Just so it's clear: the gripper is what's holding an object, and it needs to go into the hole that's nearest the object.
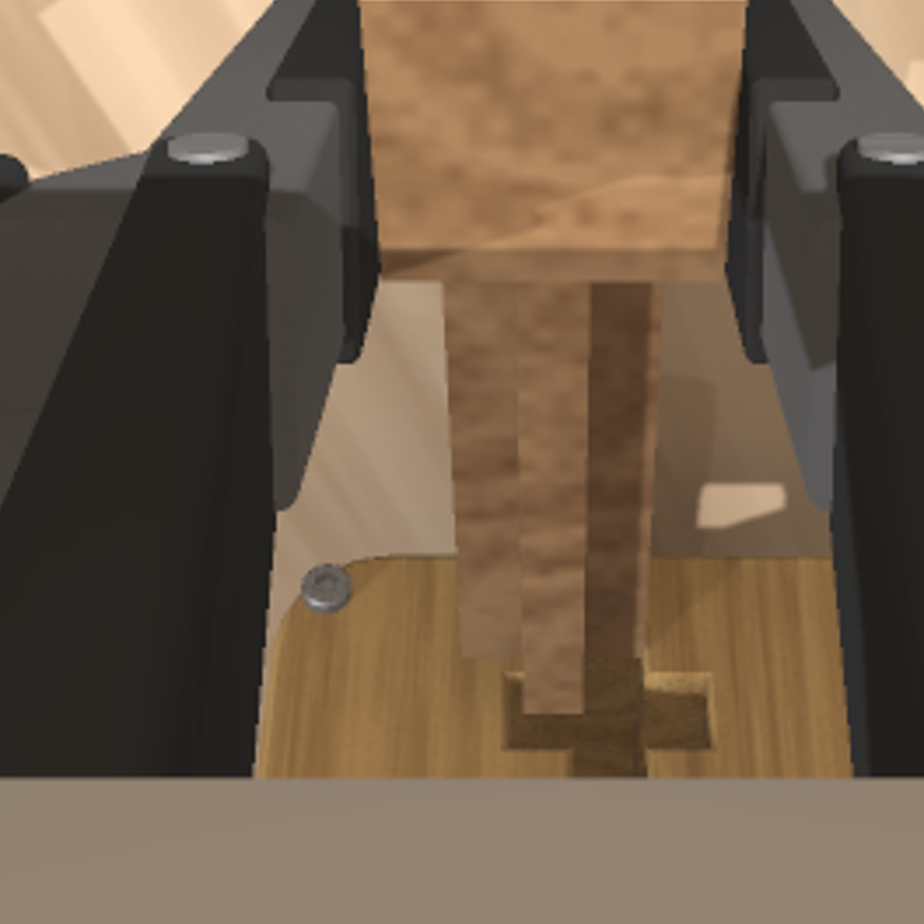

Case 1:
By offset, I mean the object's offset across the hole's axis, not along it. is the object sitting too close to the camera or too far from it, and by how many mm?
too far from the camera, 8.0 mm
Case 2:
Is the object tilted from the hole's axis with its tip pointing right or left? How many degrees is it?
0.2 degrees right
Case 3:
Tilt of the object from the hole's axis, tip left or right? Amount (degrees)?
0.2 degrees right
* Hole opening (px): [608, 710]
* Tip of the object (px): [552, 634]
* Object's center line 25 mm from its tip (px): [552, 492]
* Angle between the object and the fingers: 61.7 degrees
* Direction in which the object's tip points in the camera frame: [0.00, 0.76, 0.65]
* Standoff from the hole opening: 1.4 mm
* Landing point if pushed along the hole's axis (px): [552, 641]
